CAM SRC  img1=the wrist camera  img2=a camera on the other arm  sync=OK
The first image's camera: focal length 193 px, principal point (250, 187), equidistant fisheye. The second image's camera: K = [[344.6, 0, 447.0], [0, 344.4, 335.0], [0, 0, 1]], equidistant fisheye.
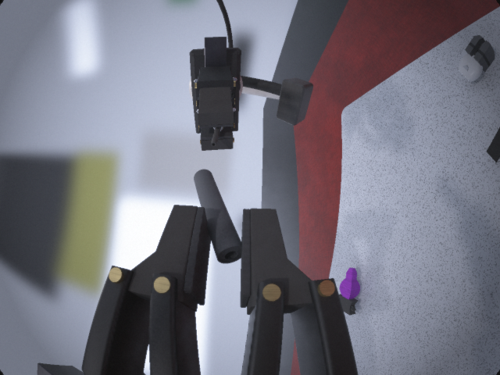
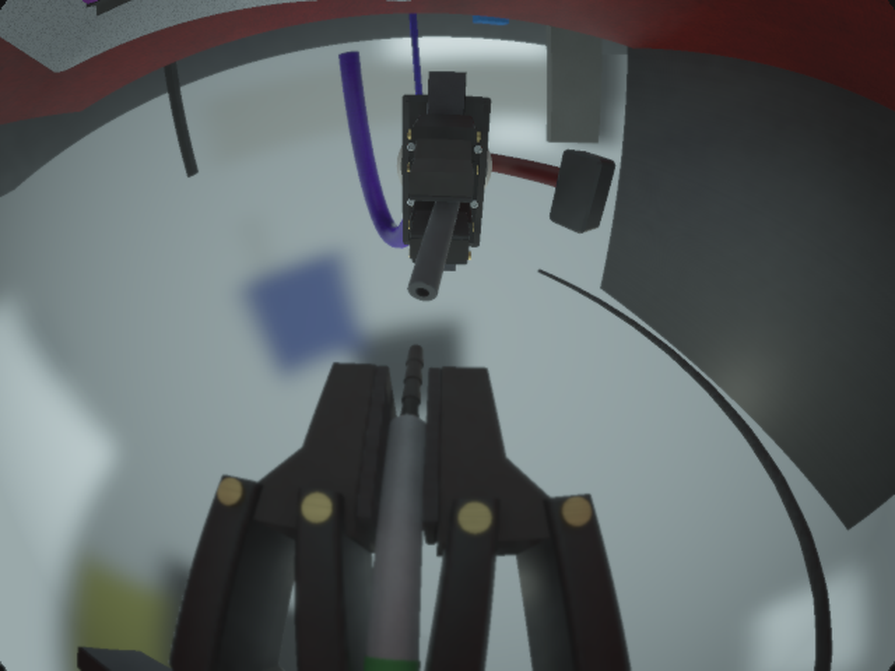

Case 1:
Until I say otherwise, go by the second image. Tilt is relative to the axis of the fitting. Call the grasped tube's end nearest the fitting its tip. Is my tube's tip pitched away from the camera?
Yes.
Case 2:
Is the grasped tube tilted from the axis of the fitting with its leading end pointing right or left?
left
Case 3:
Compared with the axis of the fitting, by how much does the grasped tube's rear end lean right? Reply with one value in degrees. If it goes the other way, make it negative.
+7
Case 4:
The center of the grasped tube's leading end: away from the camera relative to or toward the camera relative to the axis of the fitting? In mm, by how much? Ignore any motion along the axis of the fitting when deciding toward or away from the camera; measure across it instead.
away, 1.6 mm
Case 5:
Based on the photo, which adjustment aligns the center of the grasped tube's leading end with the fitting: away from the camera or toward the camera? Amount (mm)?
toward, 1.6 mm
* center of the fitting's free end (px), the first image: (213, 144)
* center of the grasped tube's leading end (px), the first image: (203, 177)
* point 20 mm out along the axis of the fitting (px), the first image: (208, 165)
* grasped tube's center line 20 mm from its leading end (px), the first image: (211, 201)
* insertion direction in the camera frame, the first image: [0.00, -0.73, 0.69]
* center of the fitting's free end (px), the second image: (416, 349)
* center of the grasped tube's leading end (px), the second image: (422, 292)
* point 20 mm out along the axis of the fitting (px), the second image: (421, 304)
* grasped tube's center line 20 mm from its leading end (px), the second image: (434, 248)
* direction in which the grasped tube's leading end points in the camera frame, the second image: [-0.17, 0.85, -0.50]
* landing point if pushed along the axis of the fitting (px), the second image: (415, 354)
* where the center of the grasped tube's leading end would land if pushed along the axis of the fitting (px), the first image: (211, 144)
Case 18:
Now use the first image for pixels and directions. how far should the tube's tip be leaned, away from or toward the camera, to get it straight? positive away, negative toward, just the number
-15°
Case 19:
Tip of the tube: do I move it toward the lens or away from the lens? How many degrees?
Toward the lens, 15°
